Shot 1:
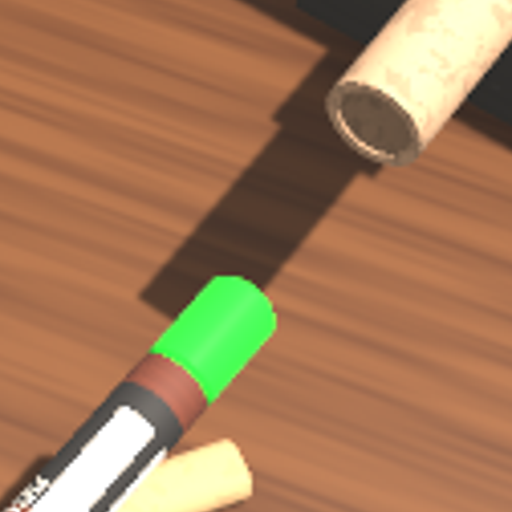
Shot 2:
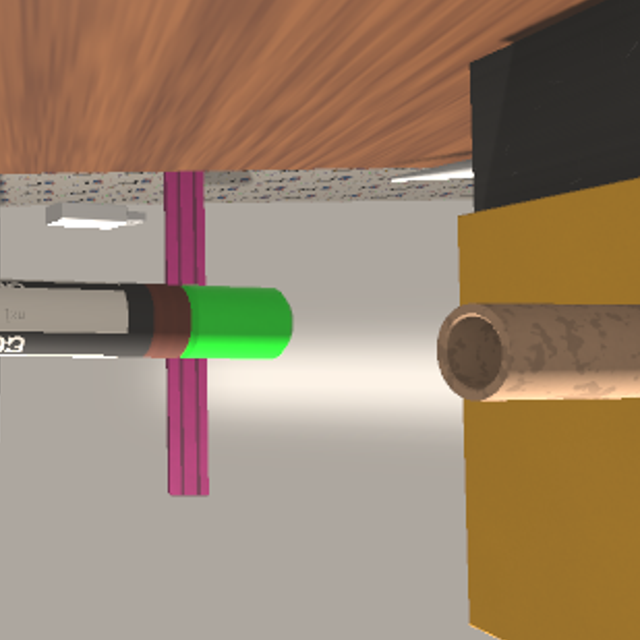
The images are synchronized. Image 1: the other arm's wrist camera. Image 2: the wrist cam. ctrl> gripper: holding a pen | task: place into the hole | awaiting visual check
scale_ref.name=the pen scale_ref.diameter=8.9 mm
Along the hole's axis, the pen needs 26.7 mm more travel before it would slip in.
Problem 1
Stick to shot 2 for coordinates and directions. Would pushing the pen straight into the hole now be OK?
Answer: Not yet. Swing the pen's tail end 2° further from the camera, pivoting on its leading end. Shift the pen 4 mm toward the bottom of the picture and 1 mm nearer to the camera. Then guide it straight in.
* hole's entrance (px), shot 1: [373, 124]
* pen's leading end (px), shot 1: [247, 300]
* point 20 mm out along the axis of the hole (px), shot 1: [279, 239]
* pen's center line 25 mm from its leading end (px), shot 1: [111, 454]
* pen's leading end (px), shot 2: [277, 323]
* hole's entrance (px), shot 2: [471, 352]
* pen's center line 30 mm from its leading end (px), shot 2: [45, 318]
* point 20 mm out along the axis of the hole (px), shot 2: [329, 353]
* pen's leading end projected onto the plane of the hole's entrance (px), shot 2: [467, 323]
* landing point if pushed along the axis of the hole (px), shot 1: [373, 146]
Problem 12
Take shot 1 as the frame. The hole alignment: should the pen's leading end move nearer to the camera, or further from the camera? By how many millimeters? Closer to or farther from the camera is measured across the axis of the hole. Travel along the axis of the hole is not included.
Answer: nearer, 3 mm
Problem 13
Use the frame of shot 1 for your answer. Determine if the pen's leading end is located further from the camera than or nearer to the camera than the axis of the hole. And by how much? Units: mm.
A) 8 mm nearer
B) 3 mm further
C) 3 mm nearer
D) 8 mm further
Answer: B
